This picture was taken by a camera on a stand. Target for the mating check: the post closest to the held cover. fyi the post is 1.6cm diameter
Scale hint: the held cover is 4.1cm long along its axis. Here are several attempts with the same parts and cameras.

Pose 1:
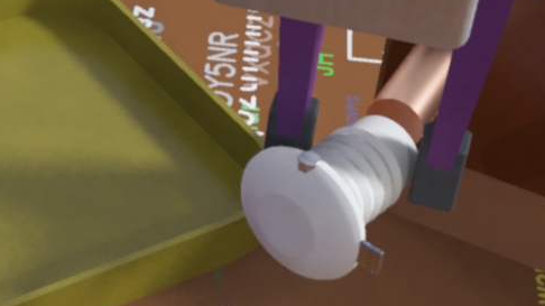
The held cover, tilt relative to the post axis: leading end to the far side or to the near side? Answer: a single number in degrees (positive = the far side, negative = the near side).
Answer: -4
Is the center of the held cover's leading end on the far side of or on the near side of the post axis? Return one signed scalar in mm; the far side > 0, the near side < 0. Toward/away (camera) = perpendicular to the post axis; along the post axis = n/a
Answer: -10
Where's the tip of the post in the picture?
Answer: (394, 123)
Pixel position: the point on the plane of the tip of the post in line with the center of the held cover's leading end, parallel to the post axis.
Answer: (419, 104)
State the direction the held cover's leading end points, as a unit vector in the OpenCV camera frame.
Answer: [0.73, -0.45, 0.52]

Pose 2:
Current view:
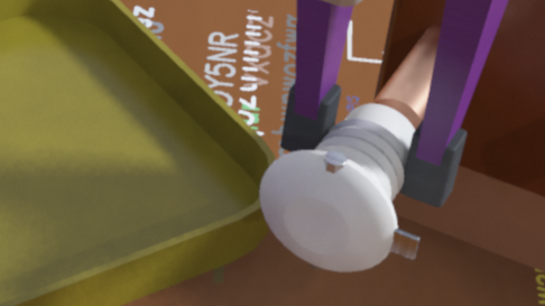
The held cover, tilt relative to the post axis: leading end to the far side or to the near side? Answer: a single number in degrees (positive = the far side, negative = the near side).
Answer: -1
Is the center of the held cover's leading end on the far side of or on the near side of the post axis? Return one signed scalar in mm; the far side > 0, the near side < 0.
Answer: -4
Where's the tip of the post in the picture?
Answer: (394, 123)
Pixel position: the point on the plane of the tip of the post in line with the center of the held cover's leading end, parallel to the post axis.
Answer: (399, 111)
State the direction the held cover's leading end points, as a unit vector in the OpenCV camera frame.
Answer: [0.55, -0.55, 0.62]

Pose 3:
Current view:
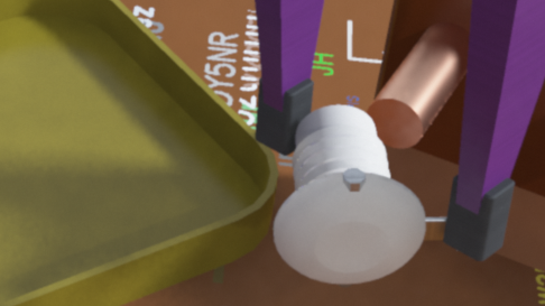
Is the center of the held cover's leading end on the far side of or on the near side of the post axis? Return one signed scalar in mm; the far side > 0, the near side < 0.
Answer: -7
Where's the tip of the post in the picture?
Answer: (394, 123)
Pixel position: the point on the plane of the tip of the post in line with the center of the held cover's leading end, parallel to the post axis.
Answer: (372, 84)
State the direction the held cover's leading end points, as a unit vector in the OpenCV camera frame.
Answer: [0.07, -0.67, 0.74]

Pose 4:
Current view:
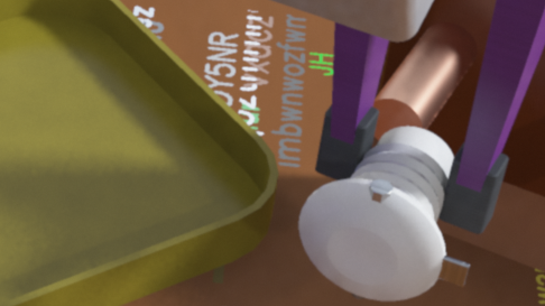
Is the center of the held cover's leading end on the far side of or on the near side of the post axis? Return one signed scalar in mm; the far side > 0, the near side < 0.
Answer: -9
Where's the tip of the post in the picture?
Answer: (394, 123)
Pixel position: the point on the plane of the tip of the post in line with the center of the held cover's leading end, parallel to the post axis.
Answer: (441, 121)
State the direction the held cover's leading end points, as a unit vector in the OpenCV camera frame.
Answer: [0.50, -0.58, 0.65]
